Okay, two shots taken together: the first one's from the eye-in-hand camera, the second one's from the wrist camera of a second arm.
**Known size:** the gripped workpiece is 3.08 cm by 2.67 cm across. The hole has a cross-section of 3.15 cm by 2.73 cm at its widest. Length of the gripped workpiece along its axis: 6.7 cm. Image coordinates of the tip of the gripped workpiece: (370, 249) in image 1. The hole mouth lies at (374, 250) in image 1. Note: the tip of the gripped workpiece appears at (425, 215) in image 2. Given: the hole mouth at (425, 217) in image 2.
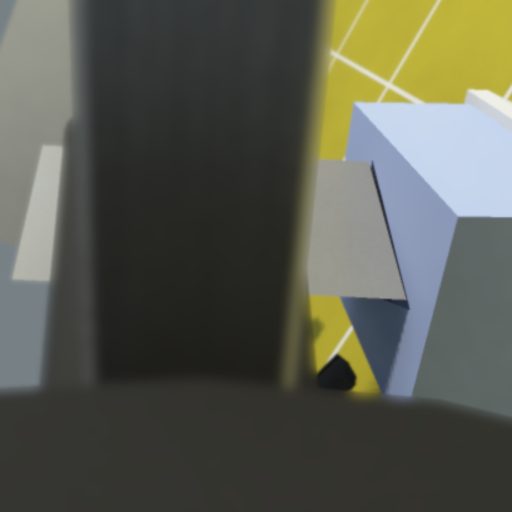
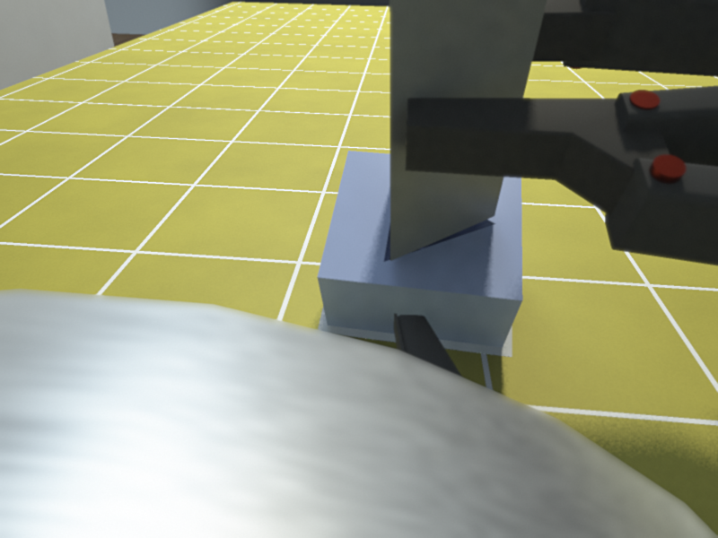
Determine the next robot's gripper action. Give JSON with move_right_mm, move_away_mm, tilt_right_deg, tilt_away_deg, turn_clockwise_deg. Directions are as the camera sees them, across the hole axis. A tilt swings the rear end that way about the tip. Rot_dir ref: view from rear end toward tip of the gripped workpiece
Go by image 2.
{"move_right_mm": 0.0, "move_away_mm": -0.1, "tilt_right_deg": 0, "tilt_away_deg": -2, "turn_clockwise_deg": 6}
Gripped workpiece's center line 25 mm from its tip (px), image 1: (245, 243)
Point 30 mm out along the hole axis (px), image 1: (224, 247)
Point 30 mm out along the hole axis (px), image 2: (433, 129)
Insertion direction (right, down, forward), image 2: [0.05, 0.55, 0.83]
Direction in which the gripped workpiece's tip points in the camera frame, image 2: [0.06, 0.58, 0.81]
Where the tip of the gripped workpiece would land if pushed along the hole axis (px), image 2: (425, 216)
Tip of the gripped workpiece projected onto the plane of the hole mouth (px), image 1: (374, 249)
